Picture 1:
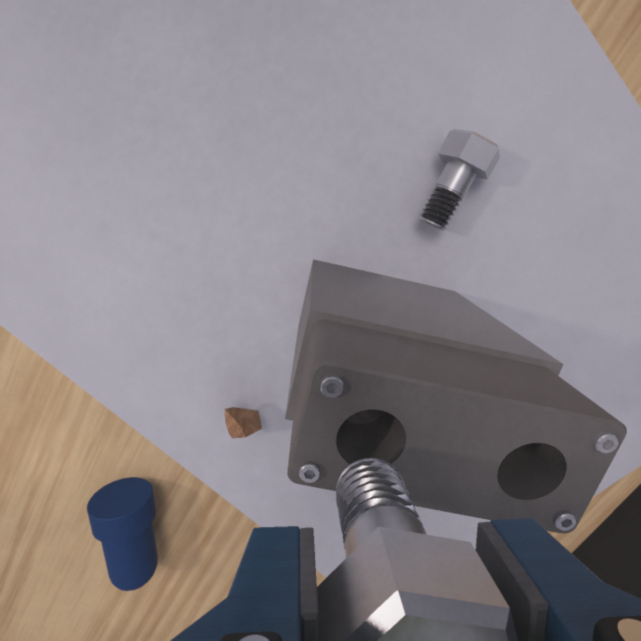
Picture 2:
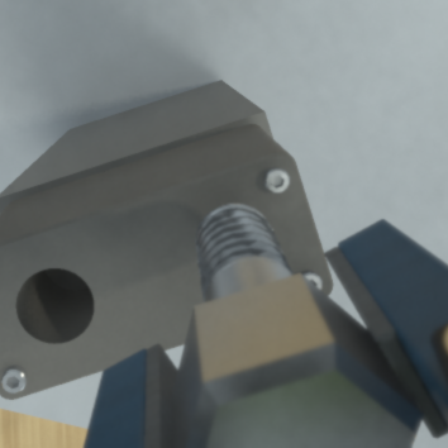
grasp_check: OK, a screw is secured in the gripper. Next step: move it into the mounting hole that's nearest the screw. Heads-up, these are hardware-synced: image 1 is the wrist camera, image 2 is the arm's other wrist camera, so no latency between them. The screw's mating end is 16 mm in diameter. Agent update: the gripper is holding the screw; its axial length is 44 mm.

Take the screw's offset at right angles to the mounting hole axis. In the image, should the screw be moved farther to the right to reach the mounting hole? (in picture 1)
Yes
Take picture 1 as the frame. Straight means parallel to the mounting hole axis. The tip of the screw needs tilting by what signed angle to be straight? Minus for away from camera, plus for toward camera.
+6.5°
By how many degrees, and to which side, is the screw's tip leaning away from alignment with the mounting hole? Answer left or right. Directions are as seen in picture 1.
4.1 degrees, left
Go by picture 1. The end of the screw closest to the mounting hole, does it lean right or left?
It leans left.
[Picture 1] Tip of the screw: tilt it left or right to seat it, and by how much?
Right by 4.1°
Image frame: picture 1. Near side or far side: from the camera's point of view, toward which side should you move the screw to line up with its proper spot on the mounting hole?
Near side
